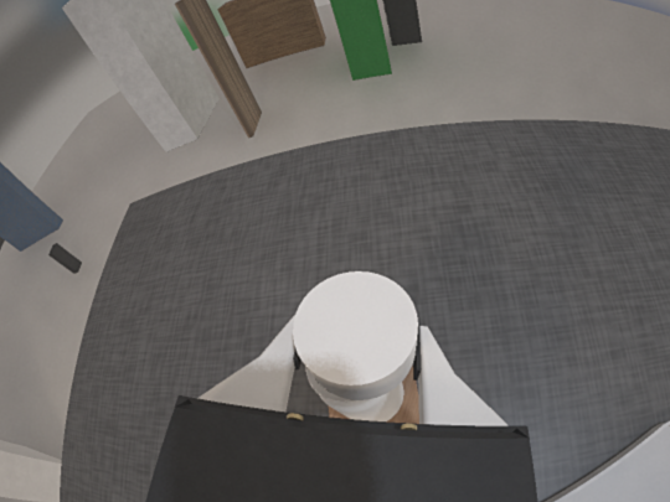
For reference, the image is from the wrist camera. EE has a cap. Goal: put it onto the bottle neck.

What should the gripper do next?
Tilt the cap's upper end 6 degrees to the left and 2 degrees toward the bottom of the picture, pivoting on its lower end. Shift the cap 13 mm to the left and 2 mm toward the top of the picture. Then slide it straight on.
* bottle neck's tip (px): (344, 361)
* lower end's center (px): (360, 347)
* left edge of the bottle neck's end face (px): (306, 363)
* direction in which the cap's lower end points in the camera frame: [0.10, 0.45, 0.88]
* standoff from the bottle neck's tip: 23 mm
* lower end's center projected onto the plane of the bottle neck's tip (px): (370, 363)
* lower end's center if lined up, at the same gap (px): (330, 345)
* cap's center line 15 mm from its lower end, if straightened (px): (351, 333)
